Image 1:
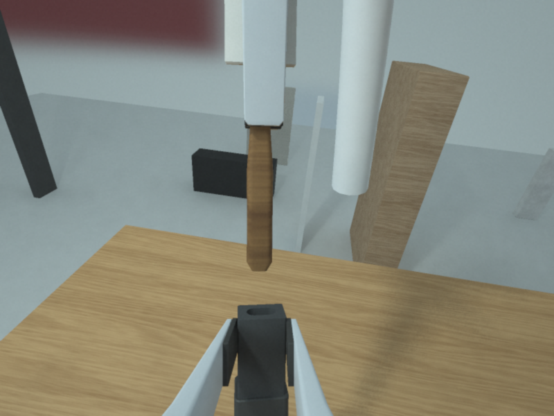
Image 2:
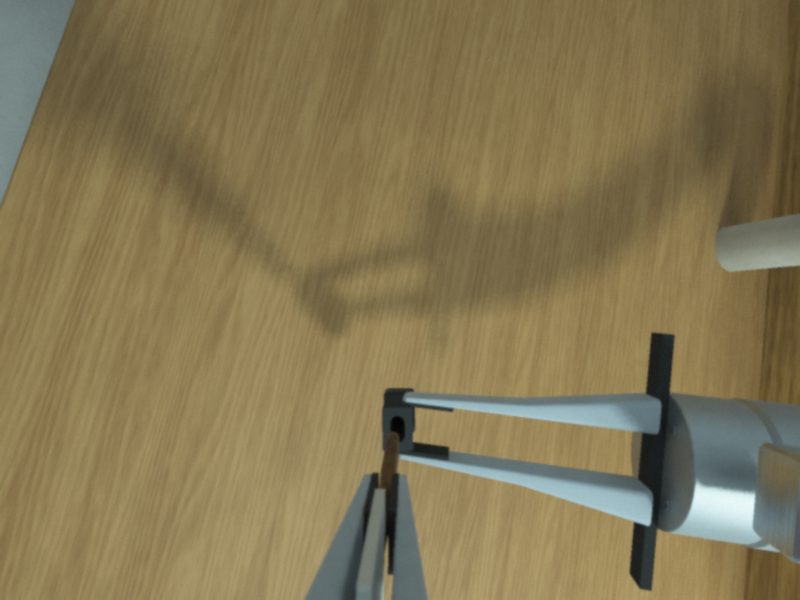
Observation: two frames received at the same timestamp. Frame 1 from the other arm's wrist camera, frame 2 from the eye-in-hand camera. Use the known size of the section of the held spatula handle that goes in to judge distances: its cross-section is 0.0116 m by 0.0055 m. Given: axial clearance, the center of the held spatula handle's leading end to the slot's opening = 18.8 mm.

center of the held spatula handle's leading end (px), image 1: (259, 270)
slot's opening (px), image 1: (261, 311)
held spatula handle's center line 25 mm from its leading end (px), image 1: (259, 215)
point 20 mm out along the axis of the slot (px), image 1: (261, 268)
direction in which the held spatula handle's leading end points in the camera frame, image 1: [-0.01, 1.00, 0.10]
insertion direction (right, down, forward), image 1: [-0.01, 1.00, 0.10]
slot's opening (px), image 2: (397, 429)
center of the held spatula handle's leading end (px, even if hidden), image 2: (393, 442)
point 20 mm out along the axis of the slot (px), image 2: (396, 441)
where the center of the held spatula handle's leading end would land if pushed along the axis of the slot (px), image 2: (394, 431)
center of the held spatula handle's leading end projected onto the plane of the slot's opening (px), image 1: (259, 310)
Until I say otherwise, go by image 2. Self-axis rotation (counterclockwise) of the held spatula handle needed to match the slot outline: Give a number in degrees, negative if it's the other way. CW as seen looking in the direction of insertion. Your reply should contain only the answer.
2
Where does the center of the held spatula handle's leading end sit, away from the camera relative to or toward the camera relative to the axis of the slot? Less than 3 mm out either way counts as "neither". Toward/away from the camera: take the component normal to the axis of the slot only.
neither
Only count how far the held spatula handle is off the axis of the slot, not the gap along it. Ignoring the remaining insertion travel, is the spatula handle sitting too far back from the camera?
Yes.
